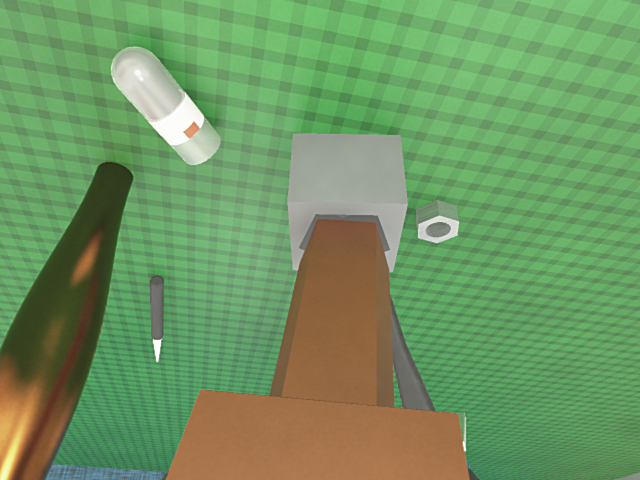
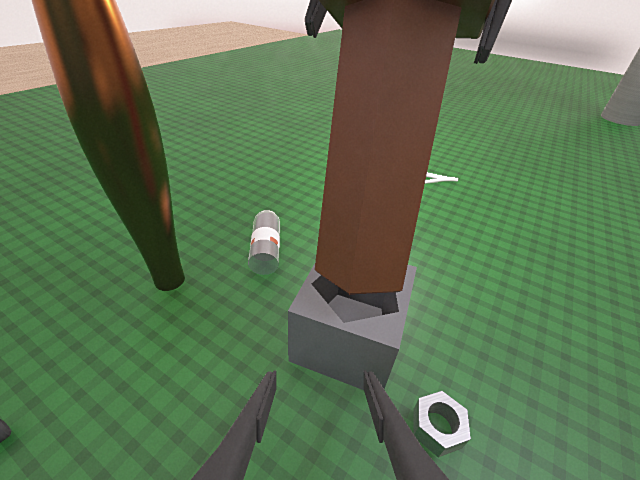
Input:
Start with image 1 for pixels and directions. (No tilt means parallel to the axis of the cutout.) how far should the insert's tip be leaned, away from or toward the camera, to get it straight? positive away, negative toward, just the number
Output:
-22°

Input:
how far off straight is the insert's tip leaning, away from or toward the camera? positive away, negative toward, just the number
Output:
+22°

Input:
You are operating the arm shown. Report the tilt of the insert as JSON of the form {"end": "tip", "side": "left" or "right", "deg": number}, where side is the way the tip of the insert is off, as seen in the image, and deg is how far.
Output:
{"end": "tip", "side": "right", "deg": 3}

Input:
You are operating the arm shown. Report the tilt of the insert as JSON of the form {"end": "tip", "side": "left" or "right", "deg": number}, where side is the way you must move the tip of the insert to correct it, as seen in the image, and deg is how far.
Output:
{"end": "tip", "side": "left", "deg": 3}

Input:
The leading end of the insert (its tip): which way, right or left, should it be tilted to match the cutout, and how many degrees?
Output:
Left, 3°
